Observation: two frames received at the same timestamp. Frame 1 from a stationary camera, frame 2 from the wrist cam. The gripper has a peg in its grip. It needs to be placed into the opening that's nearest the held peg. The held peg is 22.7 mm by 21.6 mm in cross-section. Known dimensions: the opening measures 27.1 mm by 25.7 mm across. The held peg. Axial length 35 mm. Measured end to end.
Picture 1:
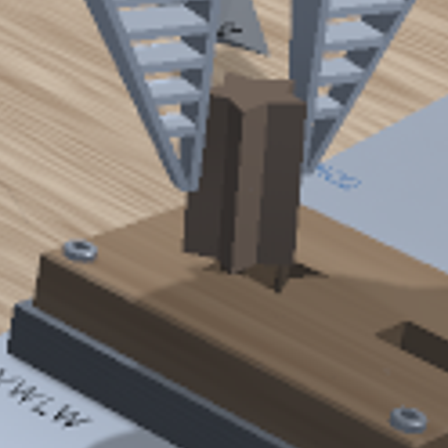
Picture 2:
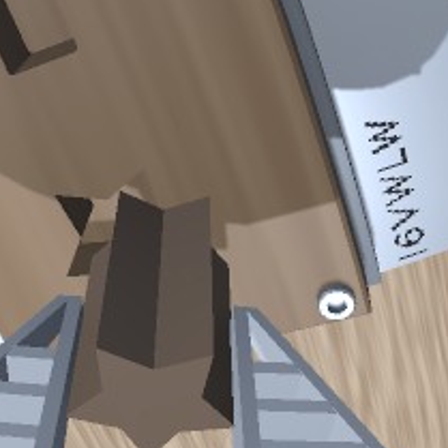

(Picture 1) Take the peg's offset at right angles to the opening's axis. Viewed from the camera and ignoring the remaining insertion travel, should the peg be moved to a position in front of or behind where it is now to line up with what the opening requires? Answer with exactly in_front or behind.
behind
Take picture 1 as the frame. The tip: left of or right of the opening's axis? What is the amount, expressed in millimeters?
Left, 4.2 mm
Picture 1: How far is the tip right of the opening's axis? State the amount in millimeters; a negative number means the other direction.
-4.2
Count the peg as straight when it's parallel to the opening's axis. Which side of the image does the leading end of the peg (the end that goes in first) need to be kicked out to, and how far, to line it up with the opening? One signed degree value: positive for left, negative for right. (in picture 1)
7°
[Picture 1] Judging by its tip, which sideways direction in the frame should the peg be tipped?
Left
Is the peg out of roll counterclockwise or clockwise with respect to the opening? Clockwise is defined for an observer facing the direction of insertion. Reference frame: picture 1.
Clockwise
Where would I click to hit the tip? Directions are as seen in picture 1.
[240, 251]
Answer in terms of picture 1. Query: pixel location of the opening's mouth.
[259, 263]
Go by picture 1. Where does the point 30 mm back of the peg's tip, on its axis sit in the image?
[251, 113]
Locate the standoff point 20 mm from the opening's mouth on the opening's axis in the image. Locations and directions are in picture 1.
[278, 174]
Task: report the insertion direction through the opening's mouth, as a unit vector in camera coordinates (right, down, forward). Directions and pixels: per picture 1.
[-0.14, 0.88, 0.46]
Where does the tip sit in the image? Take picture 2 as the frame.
[161, 242]
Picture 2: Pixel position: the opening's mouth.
[125, 238]
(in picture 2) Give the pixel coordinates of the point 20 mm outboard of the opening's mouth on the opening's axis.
[103, 309]
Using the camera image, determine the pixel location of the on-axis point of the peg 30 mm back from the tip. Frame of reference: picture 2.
[153, 378]
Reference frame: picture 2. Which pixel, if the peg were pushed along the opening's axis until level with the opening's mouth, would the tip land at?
[164, 229]
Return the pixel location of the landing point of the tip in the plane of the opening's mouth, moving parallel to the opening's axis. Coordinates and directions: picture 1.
[237, 270]
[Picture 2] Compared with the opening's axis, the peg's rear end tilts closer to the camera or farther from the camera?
Farther
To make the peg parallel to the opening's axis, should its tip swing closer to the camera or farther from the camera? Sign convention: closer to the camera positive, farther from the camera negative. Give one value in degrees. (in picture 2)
-3
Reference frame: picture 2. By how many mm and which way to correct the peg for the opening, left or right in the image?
6.0 mm left
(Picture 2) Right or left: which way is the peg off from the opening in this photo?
It's off to the right.
